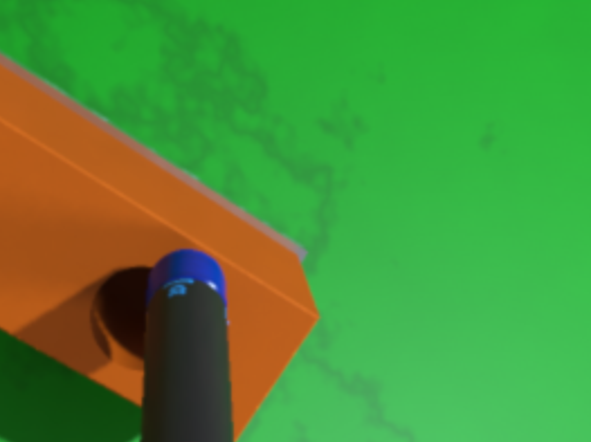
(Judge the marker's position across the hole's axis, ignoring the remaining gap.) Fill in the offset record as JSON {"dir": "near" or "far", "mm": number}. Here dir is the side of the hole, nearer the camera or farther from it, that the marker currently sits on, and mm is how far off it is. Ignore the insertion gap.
{"dir": "near", "mm": 9.3}
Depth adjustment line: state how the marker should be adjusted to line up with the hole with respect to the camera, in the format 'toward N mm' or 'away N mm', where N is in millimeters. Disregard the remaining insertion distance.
away 9.3 mm
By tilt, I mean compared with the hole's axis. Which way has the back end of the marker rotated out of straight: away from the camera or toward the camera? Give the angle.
Away from the camera, 12°
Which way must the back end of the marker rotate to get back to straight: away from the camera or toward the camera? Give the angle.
Toward the camera, 12°
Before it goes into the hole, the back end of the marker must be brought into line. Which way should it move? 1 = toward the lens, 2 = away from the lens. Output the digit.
1
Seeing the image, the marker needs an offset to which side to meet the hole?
The left
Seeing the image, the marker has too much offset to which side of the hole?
The right
